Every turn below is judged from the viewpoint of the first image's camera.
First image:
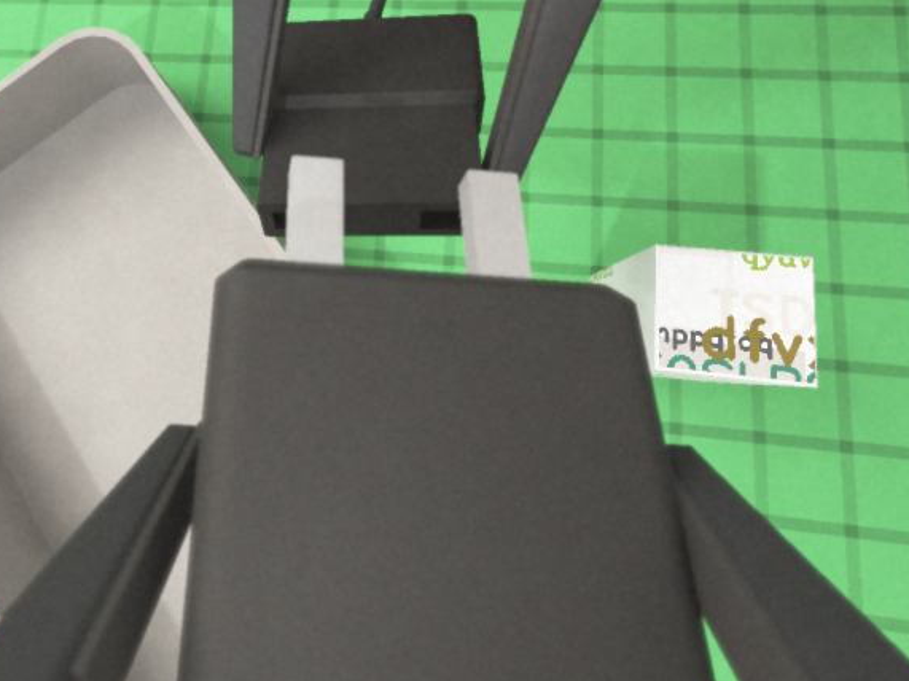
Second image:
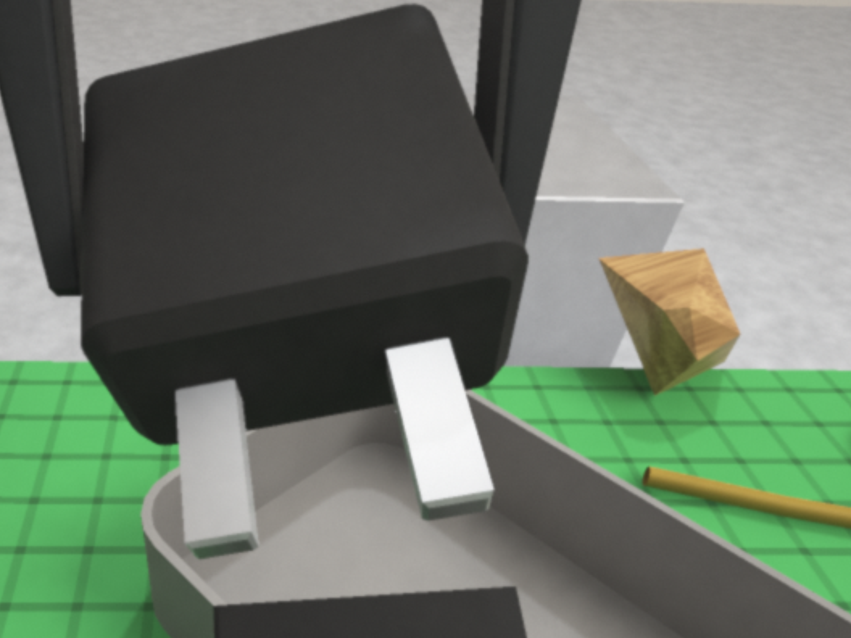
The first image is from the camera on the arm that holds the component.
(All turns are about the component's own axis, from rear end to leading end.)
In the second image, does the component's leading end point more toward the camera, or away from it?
Toward
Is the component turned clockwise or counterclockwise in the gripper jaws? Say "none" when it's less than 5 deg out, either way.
Clockwise
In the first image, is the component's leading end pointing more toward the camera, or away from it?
Away
